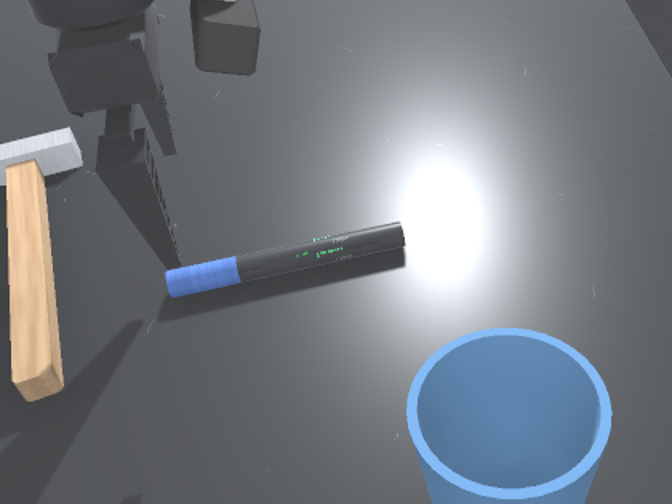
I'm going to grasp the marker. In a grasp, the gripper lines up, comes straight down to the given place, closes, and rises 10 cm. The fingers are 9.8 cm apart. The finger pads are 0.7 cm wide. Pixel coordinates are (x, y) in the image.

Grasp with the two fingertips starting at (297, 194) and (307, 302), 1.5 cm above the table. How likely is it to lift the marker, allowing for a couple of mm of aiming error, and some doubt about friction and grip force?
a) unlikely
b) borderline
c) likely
a
